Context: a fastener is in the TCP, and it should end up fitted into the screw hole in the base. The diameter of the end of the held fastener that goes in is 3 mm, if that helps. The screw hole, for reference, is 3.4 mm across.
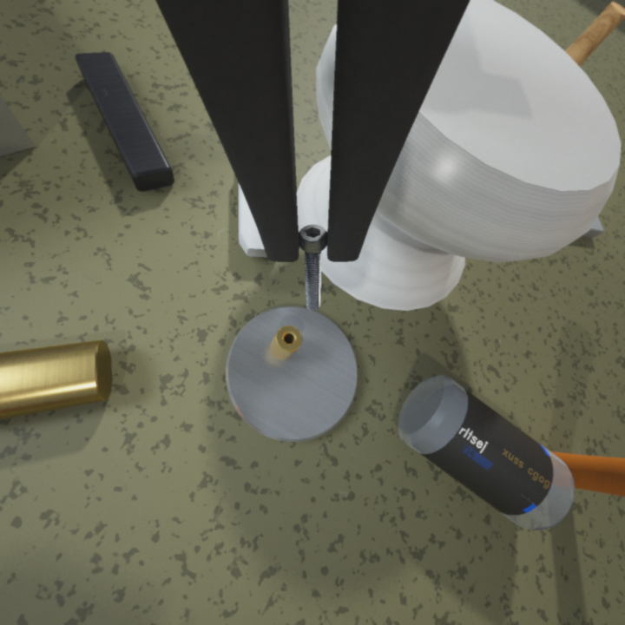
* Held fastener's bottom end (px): (313, 305)
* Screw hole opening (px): (289, 338)
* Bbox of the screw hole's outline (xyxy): [284, 332, 294, 343]
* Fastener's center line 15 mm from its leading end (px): (313, 252)
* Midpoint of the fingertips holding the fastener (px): (313, 252)
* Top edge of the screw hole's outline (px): (289, 332)
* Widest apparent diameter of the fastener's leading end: 14 px
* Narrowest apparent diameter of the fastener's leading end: 11 px
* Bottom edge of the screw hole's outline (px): (289, 343)
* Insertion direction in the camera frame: [-0.26, 0.35, 0.90]
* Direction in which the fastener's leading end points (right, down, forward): [0.00, 0.59, 0.81]
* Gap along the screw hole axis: 33.2 mm
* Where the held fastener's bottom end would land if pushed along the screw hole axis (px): (285, 343)
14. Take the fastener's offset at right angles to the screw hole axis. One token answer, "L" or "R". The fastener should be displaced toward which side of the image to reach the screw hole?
R
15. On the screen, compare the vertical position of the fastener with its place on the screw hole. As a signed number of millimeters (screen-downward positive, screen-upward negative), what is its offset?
+1.9 mm
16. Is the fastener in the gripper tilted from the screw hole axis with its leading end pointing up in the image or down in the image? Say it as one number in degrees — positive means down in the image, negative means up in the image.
15
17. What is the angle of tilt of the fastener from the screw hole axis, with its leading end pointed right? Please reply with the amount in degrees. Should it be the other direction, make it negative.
14
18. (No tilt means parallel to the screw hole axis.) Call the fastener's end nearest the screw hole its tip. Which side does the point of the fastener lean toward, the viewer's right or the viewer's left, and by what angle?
The viewer's right, 14°
